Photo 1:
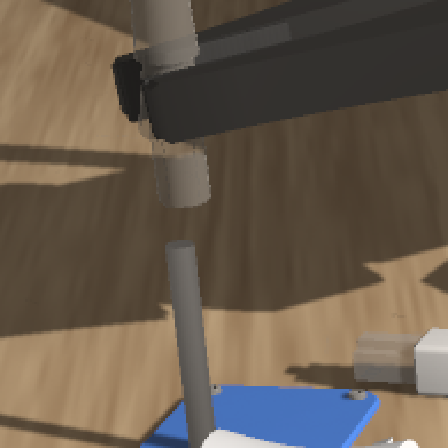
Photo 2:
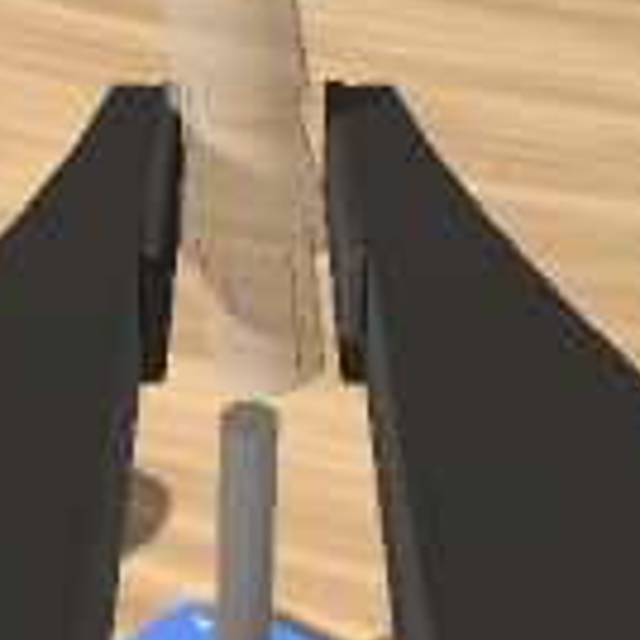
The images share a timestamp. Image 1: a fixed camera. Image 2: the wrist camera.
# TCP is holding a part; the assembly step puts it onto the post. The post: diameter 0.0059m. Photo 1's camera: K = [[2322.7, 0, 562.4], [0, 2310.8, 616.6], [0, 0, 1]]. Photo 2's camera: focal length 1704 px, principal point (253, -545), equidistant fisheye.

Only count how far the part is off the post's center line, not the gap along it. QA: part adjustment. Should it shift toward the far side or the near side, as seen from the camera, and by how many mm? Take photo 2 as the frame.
Far side, 2.8 mm

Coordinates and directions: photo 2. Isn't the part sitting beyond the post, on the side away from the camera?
No

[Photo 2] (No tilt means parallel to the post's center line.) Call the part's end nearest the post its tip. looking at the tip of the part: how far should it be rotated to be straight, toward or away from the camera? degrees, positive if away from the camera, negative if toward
+2.4°

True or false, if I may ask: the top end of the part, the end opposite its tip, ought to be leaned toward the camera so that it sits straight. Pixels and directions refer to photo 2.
True

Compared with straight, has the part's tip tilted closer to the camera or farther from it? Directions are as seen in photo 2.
Closer to the camera.

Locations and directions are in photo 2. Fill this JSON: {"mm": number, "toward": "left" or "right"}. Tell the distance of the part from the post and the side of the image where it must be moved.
{"mm": 1.8, "toward": "left"}

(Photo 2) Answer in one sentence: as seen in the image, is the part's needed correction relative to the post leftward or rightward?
Its needed correction is leftward.

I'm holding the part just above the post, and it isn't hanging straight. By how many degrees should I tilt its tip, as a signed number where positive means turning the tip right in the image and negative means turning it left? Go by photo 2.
-6.2°

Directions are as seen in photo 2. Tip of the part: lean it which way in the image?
Left

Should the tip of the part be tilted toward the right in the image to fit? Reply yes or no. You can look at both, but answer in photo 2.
no
